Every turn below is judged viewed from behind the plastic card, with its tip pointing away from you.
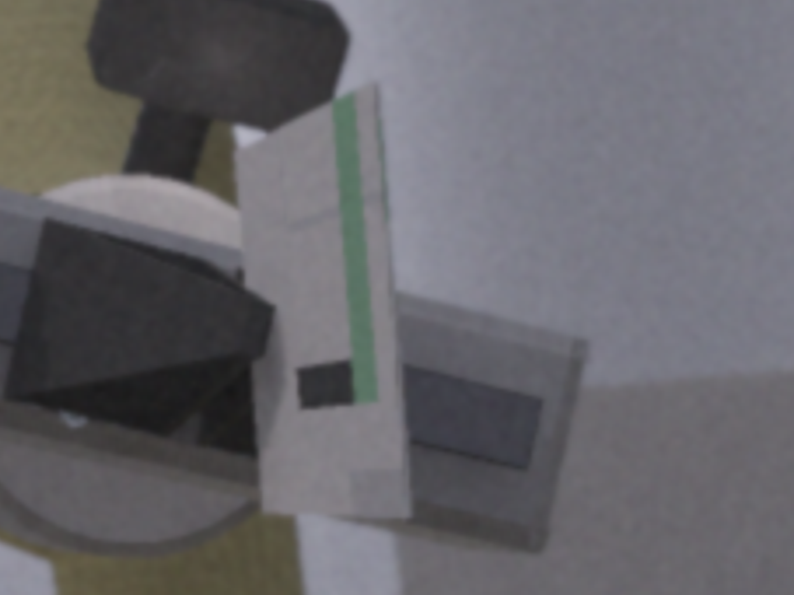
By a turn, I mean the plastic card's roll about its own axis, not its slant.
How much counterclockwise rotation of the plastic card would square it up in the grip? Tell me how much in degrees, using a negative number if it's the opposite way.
18
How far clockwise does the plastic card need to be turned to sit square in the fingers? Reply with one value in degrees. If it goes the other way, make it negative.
-18
